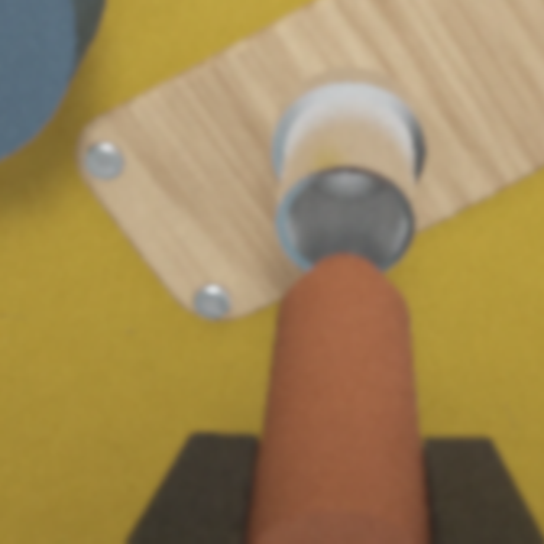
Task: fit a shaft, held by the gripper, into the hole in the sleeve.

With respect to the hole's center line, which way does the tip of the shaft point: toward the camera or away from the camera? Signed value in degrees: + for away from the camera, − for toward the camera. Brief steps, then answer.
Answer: If it were straight, the shaft would be seen about 34° from end-on
It's seen about 27° from end-on
Its tail end leans 34 - 27 = 7° toward the camera, so its tip points away from the camera
Final answer: 7
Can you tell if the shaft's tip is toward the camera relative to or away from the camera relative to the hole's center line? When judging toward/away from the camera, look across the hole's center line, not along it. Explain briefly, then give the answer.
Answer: Tip at (344,288), hole at (345,225)
Gap along the axis ≈ 12.5 mm
Pushed straight in, it lands at (346,232)
Its miss has a component of 7.4 px away from the camera
Scale that way ≈ 6.86 px/mm
Offset = 7.4 / 6.86 = 1.1 mm
Final answer: Away
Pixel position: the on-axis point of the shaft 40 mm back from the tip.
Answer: (339,488)
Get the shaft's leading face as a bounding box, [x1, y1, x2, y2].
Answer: [305, 254, 382, 320]
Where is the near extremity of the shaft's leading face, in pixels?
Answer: (345,254)
